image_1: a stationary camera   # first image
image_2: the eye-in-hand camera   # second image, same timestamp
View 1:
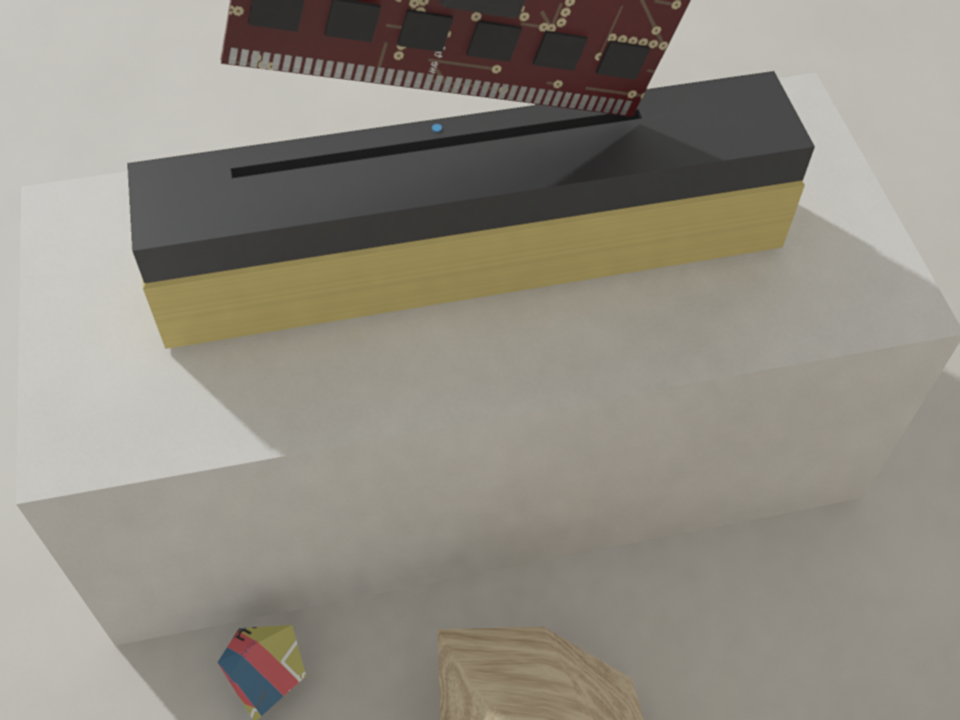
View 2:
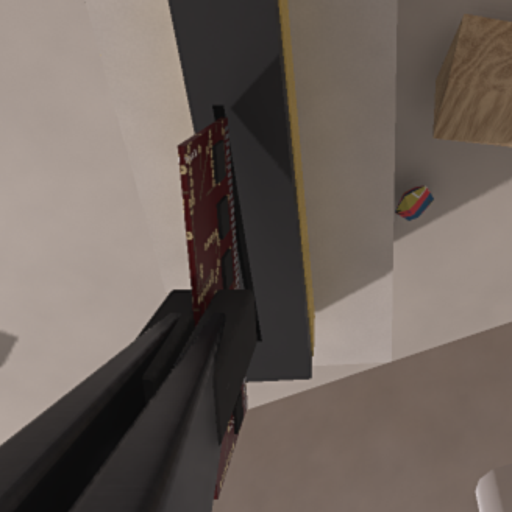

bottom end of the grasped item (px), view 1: [440, 90]
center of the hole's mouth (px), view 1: [440, 142]
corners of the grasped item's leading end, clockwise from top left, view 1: [231, 60], [621, 111], [623, 116], [231, 66]
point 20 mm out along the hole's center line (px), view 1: [439, 68]
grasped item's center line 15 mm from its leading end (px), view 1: [461, 26]
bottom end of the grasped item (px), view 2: [235, 272]
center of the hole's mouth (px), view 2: [240, 239]
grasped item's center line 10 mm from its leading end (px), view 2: [227, 287]
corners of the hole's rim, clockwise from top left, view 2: [212, 107], [224, 107], [261, 339], [253, 340]
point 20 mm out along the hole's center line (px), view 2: [231, 285]
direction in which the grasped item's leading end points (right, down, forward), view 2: [0.00, -0.30, 0.96]
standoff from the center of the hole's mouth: 15 mm
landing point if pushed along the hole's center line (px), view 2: [242, 239]
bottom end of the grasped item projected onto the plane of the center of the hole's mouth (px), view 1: [441, 144]
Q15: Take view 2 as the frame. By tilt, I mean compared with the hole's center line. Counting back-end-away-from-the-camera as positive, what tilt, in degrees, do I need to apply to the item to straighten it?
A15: 16.4 degrees
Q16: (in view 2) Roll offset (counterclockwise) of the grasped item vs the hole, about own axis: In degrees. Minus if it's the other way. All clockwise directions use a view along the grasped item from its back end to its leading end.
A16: -1.0
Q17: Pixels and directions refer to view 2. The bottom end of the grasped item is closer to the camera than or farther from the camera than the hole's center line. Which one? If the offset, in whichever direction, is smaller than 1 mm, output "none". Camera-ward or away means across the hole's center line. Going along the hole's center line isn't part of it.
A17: none
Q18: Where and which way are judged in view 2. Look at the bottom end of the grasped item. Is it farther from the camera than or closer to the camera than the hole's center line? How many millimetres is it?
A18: 0 mm
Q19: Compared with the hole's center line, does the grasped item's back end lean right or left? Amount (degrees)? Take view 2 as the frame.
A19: left, 7.6°
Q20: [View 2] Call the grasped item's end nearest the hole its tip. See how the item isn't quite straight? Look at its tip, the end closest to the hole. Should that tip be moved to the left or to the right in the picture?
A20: Left
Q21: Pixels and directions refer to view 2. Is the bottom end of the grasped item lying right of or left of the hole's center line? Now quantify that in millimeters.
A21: 0 mm
